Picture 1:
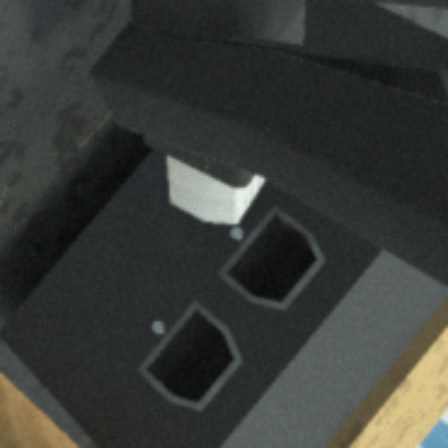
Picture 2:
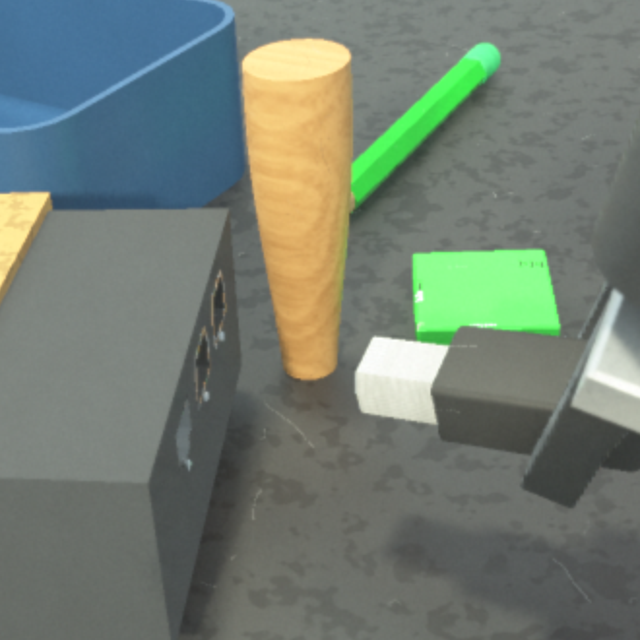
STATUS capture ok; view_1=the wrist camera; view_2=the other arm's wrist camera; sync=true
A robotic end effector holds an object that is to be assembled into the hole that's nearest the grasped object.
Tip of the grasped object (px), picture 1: (221, 186)
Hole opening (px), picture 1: (274, 262)
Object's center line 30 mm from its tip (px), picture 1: (219, 60)
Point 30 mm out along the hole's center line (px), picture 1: (222, 196)
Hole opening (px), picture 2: (202, 365)
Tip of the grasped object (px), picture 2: (368, 370)
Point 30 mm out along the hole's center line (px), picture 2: (356, 367)
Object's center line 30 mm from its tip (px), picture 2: (525, 393)
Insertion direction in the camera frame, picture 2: [-0.97, -0.03, 0.22]
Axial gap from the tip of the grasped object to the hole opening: 32.4 mm
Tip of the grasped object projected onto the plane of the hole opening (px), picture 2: (201, 368)
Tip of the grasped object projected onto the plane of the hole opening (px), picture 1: (277, 258)
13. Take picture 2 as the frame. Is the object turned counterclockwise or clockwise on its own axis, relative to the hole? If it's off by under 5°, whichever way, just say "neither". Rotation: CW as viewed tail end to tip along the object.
Counterclockwise
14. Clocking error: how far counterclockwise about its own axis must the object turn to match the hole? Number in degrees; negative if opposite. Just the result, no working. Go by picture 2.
-13
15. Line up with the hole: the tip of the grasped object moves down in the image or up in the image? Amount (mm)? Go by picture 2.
Up, 0.5 mm
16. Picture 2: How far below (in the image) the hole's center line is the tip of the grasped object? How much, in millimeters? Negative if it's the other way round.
0.5
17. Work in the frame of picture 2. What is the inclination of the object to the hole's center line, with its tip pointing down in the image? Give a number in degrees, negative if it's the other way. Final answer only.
-7
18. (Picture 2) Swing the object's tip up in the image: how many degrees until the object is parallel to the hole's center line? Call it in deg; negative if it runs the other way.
-7
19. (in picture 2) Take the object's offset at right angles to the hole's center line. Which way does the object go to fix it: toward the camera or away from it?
Away from the camera, 0.6 mm.
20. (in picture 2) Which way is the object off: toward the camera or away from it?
Toward the camera, 0.6 mm.
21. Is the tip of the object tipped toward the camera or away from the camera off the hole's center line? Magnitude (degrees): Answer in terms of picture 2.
Away, 18°
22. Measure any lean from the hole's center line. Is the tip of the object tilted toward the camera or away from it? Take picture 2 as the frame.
away
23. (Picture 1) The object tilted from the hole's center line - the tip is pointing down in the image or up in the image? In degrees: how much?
Down, 7°
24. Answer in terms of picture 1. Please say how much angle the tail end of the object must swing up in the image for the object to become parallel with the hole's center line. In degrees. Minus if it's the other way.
-7
